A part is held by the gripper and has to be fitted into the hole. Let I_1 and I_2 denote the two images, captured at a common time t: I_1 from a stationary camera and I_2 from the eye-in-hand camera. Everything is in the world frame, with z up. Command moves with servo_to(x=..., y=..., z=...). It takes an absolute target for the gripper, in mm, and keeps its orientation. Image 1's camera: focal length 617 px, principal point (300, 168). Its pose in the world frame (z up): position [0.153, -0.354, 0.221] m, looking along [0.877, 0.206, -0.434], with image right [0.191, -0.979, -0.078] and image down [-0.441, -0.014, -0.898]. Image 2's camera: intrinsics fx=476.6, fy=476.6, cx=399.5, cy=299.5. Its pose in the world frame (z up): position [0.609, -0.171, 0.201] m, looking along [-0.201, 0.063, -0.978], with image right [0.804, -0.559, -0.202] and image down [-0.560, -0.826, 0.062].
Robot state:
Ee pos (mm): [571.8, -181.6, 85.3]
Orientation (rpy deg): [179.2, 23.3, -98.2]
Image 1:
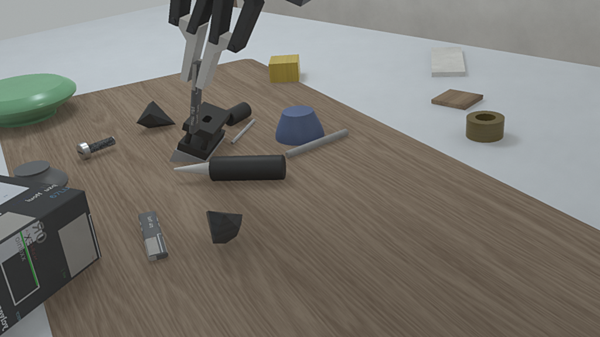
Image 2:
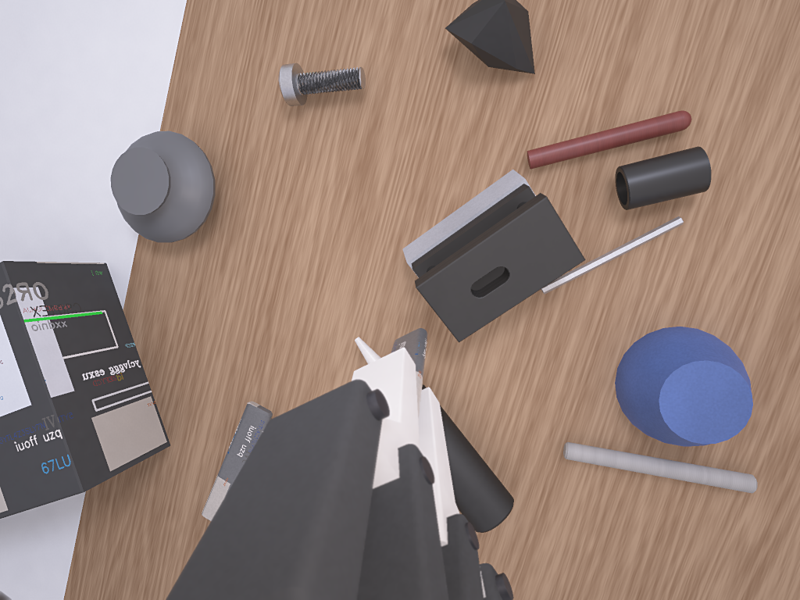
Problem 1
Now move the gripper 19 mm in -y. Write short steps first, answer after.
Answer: Now at [571.8, -181.6, 85.3]
Move by [0.0, -19.0, 0.0]
x: 571.8 + 0.0 = 571.8
y: -181.6 - 19.0 = -200.6
z: 85.3 + 0.0 = 85.3
=> servo_to(x=571.8, y=-200.6, z=85.3)
